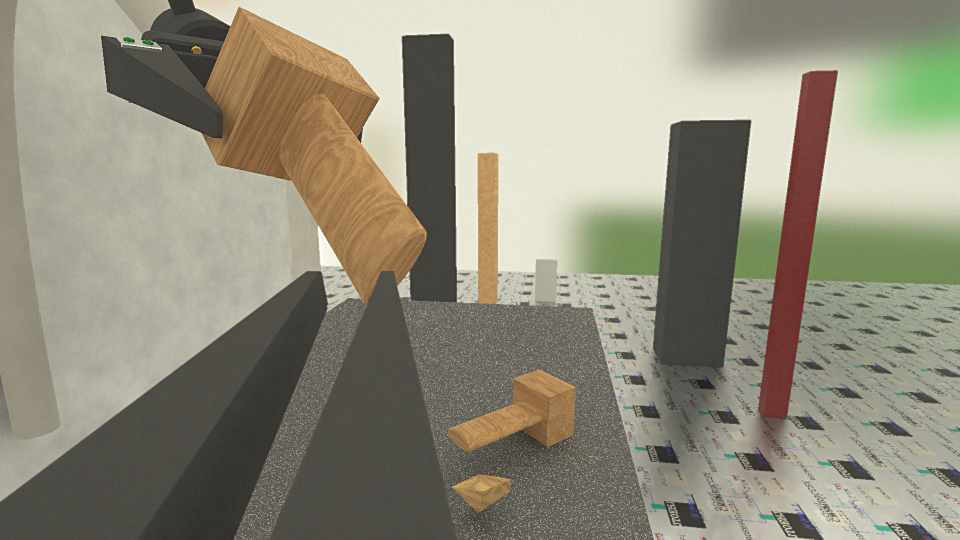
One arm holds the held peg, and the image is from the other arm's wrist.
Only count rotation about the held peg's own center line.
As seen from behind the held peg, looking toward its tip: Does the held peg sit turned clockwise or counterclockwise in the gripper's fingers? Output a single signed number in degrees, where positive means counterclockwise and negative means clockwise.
16
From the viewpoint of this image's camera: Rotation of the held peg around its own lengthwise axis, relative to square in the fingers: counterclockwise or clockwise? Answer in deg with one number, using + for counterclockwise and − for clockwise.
-16
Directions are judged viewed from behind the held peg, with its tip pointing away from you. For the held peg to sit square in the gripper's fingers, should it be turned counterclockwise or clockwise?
clockwise
